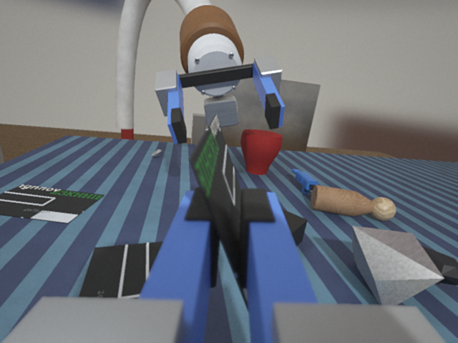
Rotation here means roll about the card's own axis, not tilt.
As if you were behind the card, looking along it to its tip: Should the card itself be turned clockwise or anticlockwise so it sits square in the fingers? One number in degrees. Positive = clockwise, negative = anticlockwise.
19
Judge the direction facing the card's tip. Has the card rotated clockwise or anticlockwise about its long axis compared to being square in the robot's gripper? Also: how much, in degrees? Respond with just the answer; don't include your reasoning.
19° clockwise
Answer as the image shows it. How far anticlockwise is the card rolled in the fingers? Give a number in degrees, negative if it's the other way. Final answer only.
19
